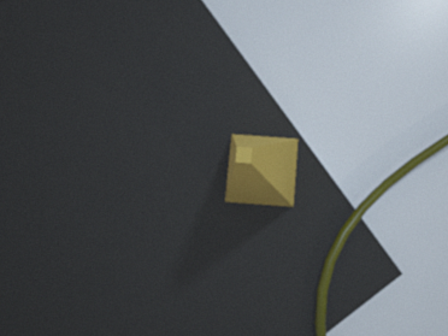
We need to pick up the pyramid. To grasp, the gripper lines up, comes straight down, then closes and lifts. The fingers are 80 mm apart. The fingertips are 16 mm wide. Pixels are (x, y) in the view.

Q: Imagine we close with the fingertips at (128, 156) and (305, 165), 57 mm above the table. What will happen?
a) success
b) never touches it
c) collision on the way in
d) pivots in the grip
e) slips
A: a
